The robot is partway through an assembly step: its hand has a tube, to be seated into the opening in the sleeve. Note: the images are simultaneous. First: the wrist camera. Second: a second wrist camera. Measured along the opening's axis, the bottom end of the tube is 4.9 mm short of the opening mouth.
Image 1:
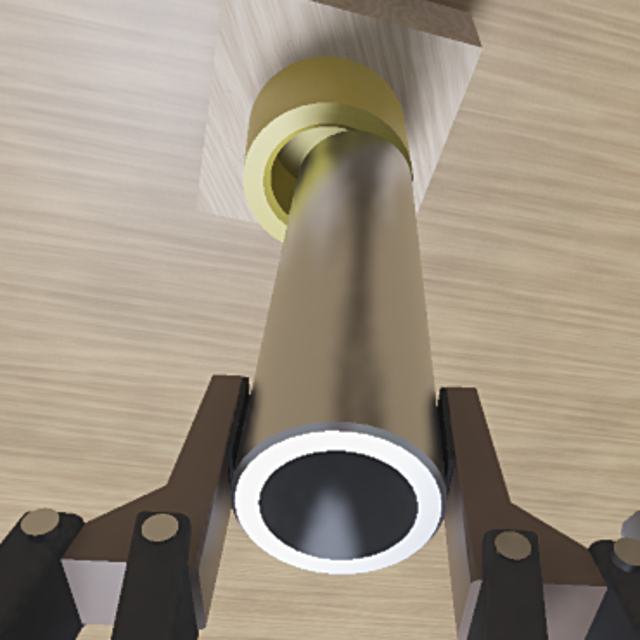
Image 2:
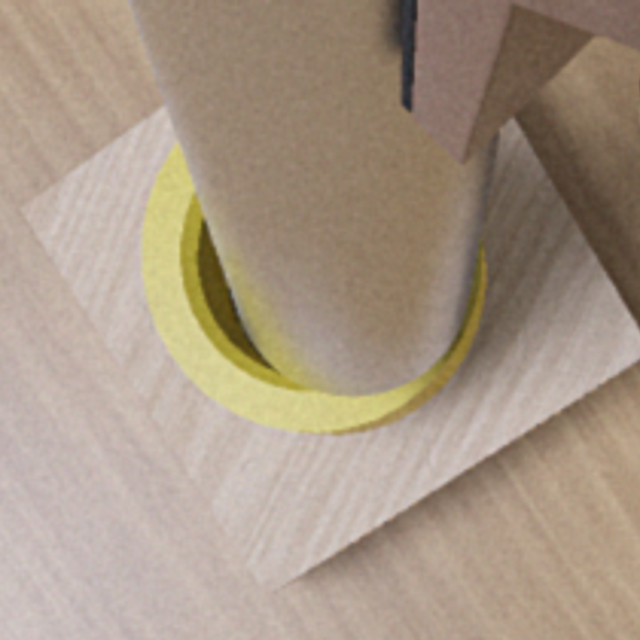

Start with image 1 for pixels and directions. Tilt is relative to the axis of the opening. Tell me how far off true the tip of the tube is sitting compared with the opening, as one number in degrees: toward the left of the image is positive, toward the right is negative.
-3°
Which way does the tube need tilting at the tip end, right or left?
Left
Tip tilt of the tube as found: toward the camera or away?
As found, the tip is tilted 11° away from the camera.
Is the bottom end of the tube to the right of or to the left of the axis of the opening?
right
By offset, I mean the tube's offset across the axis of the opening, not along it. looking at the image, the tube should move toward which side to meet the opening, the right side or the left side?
the left side
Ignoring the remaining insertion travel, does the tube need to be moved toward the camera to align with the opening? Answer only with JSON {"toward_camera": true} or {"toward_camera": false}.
{"toward_camera": false}
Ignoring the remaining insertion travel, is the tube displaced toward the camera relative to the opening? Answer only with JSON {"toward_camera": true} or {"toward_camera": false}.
{"toward_camera": true}
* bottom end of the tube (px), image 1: (354, 189)
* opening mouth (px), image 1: (328, 185)
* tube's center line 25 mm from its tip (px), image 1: (352, 228)
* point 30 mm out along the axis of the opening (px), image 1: (330, 251)
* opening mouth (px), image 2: (310, 256)
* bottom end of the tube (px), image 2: (352, 279)
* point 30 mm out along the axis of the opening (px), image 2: (276, 222)
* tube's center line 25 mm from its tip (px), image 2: (347, 215)
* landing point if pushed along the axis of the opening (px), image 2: (355, 283)
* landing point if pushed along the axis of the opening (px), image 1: (353, 179)
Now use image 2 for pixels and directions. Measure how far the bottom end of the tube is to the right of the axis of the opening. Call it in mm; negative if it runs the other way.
6.4
